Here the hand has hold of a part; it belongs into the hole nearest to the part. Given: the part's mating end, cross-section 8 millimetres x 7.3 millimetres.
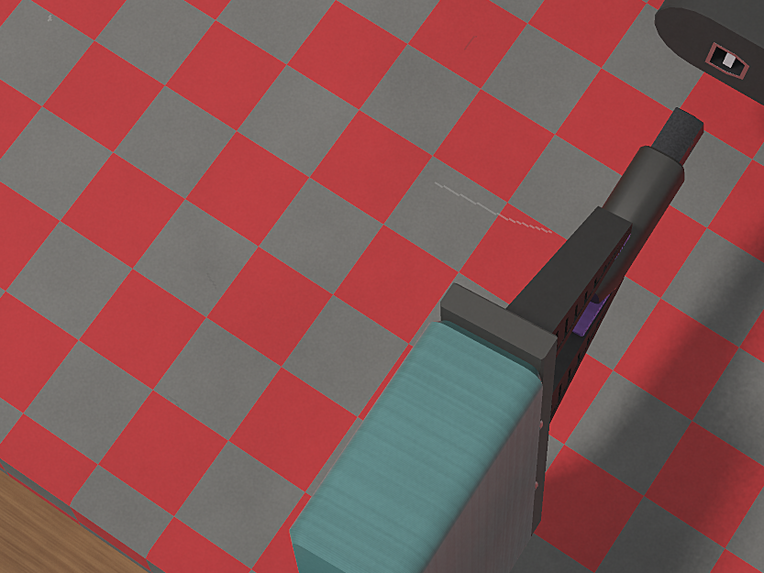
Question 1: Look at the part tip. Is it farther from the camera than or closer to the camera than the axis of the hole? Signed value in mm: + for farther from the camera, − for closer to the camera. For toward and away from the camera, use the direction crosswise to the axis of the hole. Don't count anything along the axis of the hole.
-1
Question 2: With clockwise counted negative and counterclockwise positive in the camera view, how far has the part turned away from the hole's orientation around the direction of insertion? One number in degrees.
+8°
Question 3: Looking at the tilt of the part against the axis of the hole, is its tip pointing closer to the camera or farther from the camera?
Closer
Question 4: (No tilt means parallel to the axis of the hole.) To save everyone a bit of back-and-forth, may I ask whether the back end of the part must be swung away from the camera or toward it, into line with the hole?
Toward
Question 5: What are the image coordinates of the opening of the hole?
[727, 62]
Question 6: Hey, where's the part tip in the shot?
[690, 120]
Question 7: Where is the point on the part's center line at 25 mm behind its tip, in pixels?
[634, 208]
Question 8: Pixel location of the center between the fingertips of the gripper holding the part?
[611, 243]
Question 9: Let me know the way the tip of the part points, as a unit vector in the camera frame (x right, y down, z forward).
[0.54, -0.83, 0.15]
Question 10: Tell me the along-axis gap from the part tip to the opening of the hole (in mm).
18 mm
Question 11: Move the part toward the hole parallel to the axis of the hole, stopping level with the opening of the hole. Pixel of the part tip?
[728, 60]
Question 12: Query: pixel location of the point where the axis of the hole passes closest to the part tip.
[689, 121]
